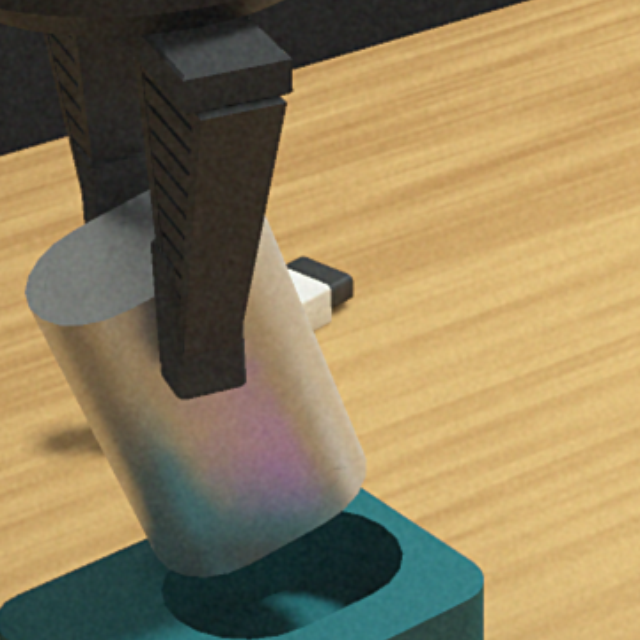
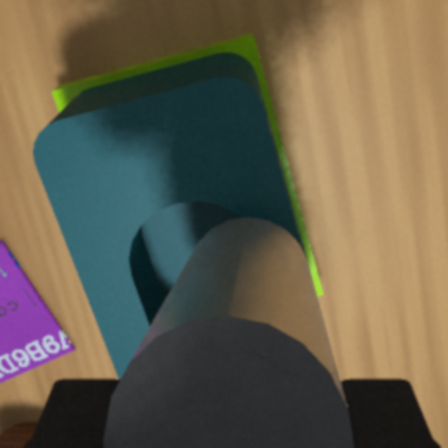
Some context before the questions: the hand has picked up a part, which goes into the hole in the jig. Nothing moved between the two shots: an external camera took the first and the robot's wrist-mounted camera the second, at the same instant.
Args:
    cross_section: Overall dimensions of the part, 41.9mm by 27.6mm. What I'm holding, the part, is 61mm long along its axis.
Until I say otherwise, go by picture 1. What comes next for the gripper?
Tilt the part's back end 16° right and 10° away from the camera, pivoting on its leading end. Turn it 15° counterclockwise, as seen from its back end. Shift the part 3.7 mm right and 9.4 mm toward the camera. Then slide it straight in.
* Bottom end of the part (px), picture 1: (258, 500)
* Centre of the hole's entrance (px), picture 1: (282, 571)
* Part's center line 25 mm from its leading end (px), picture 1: (213, 401)
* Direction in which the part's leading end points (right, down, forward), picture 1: [0.33, 0.68, 0.65]
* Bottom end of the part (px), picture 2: (248, 313)
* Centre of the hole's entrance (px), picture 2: (204, 288)
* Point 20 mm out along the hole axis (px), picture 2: (199, 350)
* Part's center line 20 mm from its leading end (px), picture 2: (244, 352)
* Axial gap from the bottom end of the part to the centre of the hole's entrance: 9.4 mm
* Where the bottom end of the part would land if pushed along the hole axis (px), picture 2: (247, 287)
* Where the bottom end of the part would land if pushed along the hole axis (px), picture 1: (261, 543)
